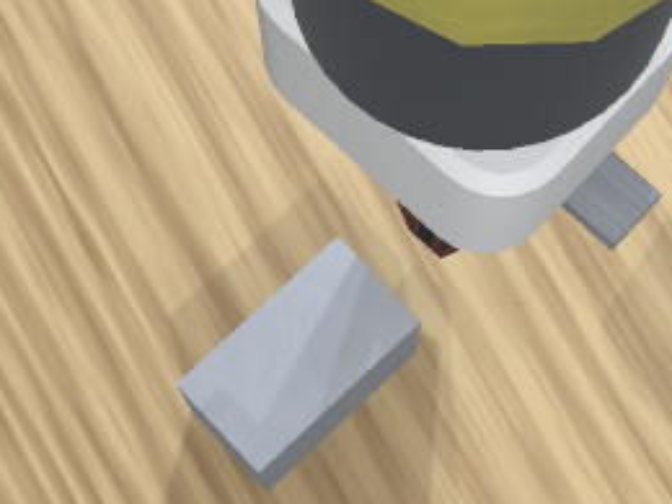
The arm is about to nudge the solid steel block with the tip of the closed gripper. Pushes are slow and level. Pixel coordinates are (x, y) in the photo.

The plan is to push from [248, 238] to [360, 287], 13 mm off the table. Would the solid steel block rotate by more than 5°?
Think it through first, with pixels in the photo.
In the photo, it goes mostly right.
The center of mass is at [301, 368]. Projected to the push's height, it's at [302, 373].
The push's line passes above the center of mass.
Pushing right, above the center of mass, turns it clockwise.
Answer: Yes
